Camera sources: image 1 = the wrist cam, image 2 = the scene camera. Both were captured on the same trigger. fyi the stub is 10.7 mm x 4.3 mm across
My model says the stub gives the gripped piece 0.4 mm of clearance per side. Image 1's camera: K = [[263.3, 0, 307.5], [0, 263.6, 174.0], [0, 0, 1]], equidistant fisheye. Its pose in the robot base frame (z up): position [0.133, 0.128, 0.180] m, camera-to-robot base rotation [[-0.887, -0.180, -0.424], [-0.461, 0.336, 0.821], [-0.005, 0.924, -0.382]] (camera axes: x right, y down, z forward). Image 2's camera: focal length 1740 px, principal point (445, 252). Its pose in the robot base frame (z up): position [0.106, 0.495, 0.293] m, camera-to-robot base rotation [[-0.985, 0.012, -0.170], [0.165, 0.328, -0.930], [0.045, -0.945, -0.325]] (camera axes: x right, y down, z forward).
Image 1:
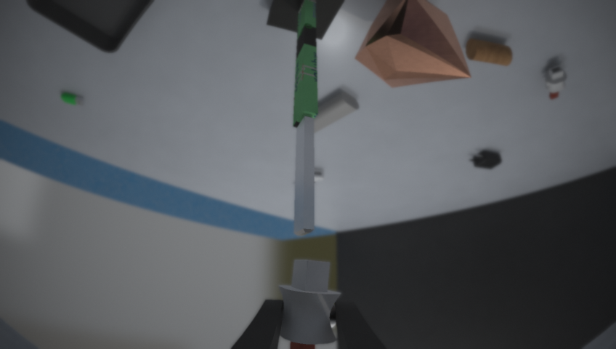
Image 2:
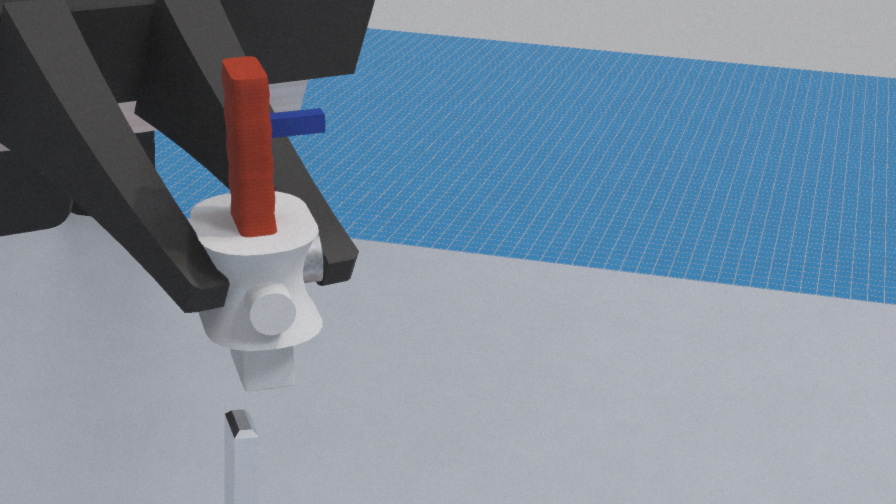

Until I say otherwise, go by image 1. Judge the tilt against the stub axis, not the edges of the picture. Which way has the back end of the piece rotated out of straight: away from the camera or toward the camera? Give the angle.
Away from the camera, 2°

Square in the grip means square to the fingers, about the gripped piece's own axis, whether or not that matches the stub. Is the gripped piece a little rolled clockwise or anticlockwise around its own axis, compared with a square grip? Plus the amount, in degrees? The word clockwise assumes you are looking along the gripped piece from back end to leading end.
21 degrees clockwise

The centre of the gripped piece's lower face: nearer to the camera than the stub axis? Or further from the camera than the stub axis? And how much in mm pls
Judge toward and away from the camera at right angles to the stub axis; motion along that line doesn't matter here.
2 mm further

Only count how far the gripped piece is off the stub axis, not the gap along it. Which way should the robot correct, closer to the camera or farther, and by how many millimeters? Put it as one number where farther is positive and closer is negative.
-2 mm

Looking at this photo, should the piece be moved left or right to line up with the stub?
It should be moved left.

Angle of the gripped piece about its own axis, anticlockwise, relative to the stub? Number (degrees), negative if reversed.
0

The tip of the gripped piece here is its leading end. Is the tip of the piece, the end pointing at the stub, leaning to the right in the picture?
Yes
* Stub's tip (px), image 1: (303, 234)
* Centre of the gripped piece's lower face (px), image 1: (311, 260)
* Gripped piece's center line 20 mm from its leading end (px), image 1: (305, 313)
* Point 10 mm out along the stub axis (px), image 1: (303, 261)
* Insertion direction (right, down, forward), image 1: [0.01, -0.92, 0.38]
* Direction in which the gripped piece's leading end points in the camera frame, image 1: [0.10, -0.93, 0.35]
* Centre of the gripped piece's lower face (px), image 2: (262, 369)
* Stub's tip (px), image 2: (241, 419)
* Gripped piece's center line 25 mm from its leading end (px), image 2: (254, 237)
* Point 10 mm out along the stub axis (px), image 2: (242, 367)
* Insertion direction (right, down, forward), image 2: [-0.04, 0.94, 0.33]
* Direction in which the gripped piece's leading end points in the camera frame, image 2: [0.01, 0.92, 0.40]
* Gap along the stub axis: 10 mm
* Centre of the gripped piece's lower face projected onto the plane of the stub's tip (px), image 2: (261, 420)
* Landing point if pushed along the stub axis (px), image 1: (311, 235)

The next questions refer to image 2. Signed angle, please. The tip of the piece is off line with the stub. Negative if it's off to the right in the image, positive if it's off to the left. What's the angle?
-4°

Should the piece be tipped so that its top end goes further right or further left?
right

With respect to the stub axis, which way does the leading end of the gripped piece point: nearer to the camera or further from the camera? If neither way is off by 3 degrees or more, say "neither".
Further
